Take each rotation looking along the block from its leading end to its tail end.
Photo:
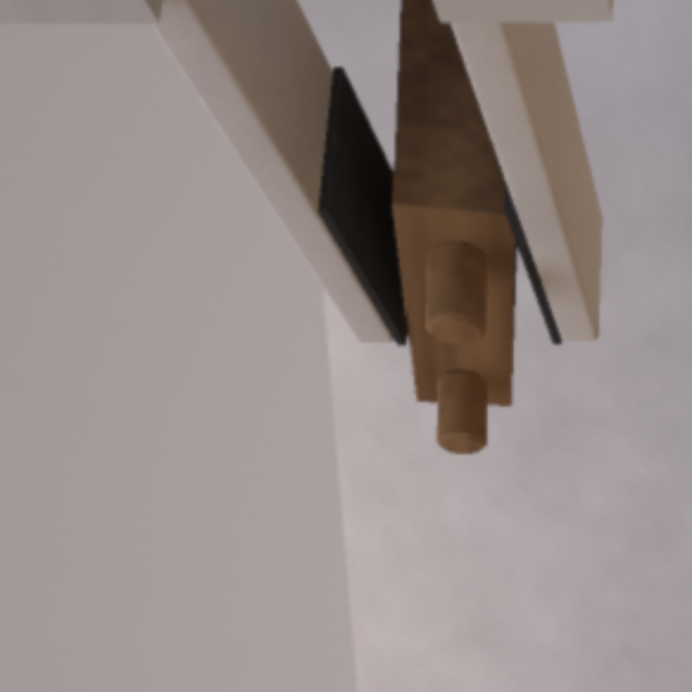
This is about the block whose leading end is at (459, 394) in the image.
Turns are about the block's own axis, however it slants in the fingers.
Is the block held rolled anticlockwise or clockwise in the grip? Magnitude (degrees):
12.7° clockwise
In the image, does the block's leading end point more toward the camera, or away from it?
toward
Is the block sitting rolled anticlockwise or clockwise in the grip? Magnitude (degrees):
12.7° clockwise
